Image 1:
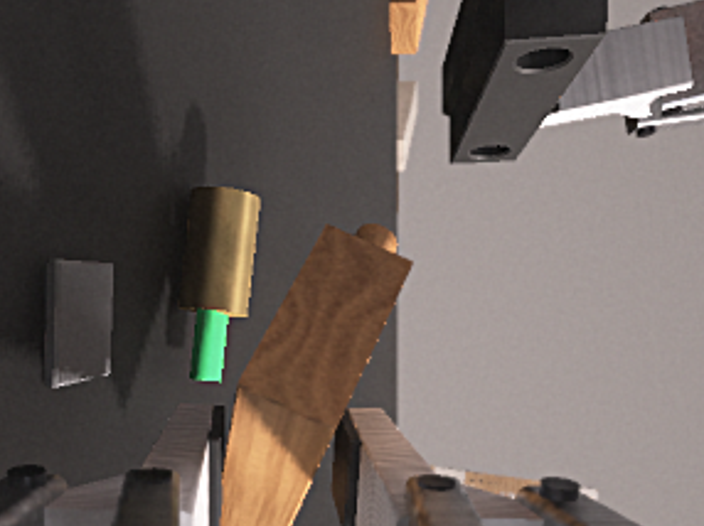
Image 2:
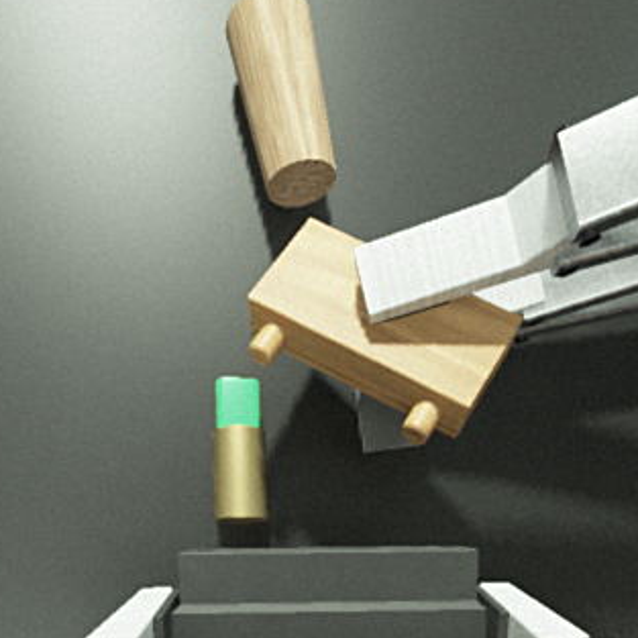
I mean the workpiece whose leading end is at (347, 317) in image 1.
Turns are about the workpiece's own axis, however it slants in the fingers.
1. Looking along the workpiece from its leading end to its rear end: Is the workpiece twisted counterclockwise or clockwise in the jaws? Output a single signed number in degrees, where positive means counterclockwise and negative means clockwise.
+6

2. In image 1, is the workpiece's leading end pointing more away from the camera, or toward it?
away

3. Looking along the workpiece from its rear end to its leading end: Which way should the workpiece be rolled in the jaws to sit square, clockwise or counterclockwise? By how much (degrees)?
counterclockwise, 6°
